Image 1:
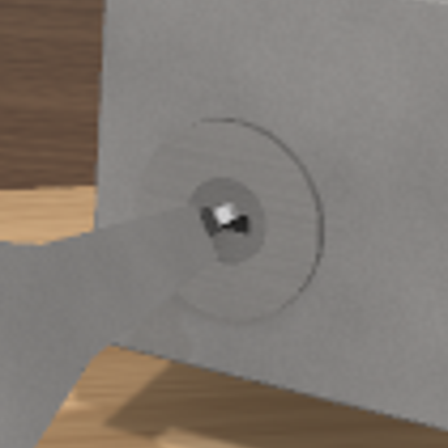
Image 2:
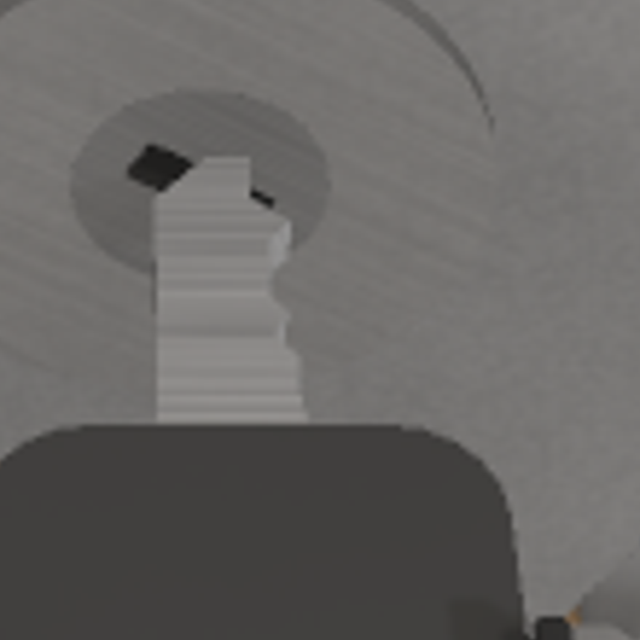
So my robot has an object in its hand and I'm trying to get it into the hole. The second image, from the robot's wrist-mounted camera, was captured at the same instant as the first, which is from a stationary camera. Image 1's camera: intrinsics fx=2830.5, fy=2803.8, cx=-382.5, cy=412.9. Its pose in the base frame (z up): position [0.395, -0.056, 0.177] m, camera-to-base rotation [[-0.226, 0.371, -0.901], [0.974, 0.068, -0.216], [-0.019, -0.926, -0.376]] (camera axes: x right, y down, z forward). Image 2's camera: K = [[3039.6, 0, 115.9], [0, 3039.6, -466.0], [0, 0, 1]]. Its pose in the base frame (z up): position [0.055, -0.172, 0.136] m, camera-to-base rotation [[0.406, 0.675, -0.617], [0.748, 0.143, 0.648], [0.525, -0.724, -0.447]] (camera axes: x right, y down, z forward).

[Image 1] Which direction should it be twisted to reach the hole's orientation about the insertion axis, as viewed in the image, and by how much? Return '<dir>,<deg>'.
clockwise,31.7

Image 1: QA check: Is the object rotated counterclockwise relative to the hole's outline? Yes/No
Yes
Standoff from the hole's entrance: 0.2 mm
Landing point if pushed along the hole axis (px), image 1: (230, 211)

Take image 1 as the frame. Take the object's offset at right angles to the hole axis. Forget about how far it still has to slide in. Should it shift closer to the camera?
No

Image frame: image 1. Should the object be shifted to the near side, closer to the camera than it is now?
No
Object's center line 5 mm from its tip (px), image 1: (212, 219)
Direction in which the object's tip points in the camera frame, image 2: [0.00, -0.52, 0.85]
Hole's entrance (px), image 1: (226, 220)
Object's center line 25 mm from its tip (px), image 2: (244, 568)
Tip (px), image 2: (226, 174)
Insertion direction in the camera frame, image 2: [0.00, -0.52, 0.85]

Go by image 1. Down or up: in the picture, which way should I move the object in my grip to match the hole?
down

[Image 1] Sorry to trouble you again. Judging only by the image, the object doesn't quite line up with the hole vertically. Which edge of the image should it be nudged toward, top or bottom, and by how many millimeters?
Bottom, 1.0 mm
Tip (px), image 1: (229, 211)
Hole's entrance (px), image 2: (200, 187)
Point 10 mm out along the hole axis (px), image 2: (205, 331)
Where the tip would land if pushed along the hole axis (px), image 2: (226, 172)
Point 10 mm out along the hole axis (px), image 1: (191, 237)

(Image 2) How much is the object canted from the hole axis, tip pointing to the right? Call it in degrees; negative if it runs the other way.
0.0
